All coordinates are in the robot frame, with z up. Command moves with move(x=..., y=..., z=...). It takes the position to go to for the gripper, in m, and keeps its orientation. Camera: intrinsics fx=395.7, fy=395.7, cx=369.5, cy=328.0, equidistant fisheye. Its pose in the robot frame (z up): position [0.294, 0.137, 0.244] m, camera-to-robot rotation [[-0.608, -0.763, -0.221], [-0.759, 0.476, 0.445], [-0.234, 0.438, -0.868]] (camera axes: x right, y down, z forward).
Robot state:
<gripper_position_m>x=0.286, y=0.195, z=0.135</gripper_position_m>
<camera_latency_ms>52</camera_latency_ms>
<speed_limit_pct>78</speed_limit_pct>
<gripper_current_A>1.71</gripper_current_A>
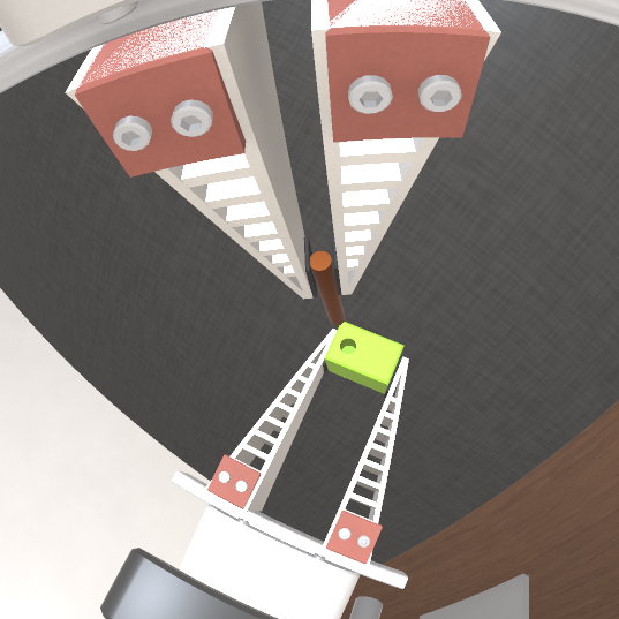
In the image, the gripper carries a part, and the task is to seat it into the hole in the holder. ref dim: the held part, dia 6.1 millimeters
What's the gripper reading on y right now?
0.195
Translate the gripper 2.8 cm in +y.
move(x=0.286, y=0.223, z=0.135)
